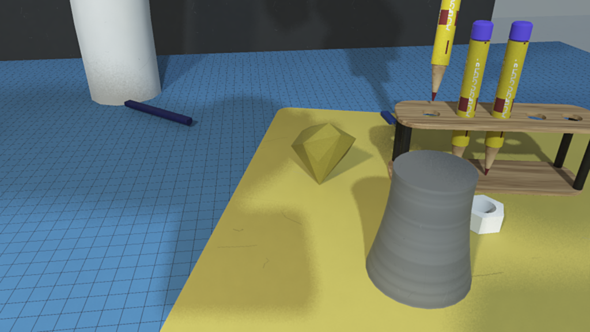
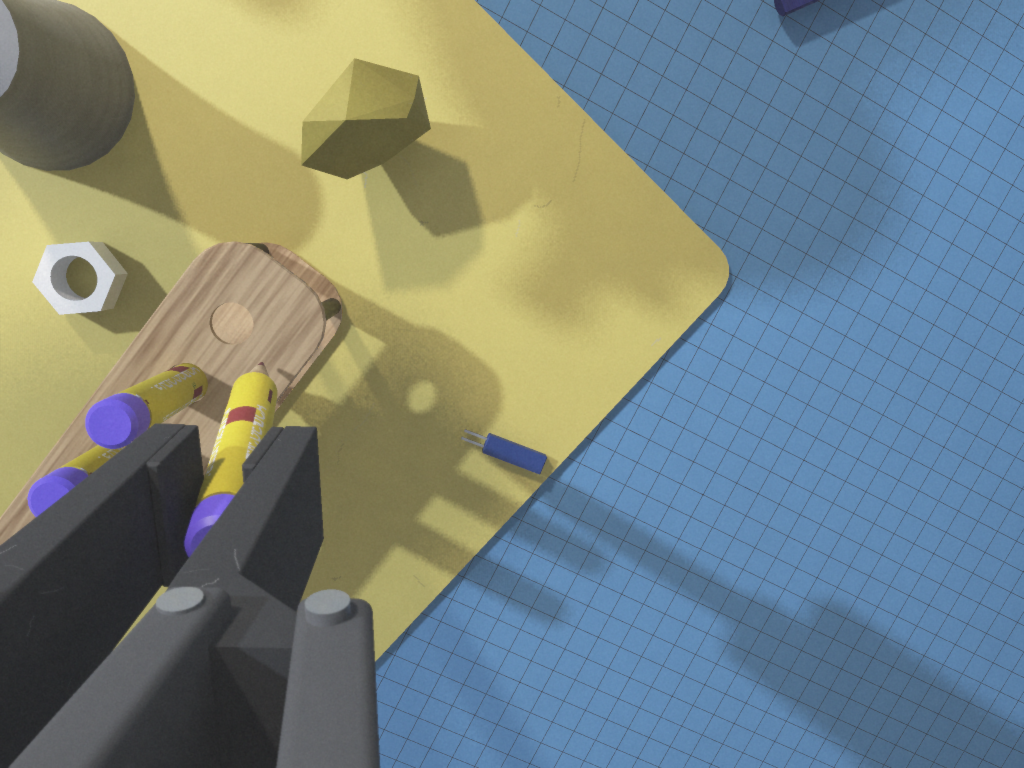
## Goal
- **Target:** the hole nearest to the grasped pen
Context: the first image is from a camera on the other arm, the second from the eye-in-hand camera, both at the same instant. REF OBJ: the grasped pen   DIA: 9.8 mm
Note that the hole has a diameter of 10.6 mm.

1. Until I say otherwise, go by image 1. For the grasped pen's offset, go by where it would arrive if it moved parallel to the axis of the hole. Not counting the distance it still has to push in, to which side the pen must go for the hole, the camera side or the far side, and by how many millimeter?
To the camera side, 12 mm.
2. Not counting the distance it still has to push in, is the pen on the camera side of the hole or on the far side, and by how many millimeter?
On the far side, 12 mm.
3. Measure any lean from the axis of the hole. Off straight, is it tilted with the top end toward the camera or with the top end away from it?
Top away
